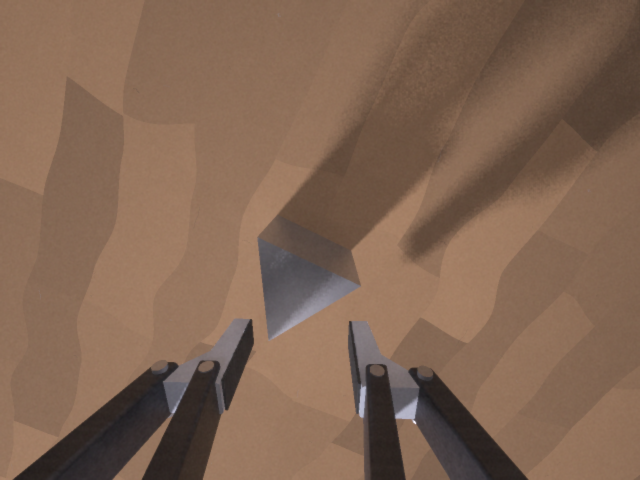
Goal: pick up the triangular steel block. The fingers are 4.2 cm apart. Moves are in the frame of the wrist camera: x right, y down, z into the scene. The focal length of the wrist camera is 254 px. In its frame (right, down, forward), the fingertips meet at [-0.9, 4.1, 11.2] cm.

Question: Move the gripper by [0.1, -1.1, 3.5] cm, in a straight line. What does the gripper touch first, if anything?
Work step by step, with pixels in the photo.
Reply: Path of the gripper's tip: [300, 332] to [306, 291]
Height above the table: 2.5 cm to -1.2 cm
After 2.5 cm, a finger hits the table at [345, 312].
Answer: The table
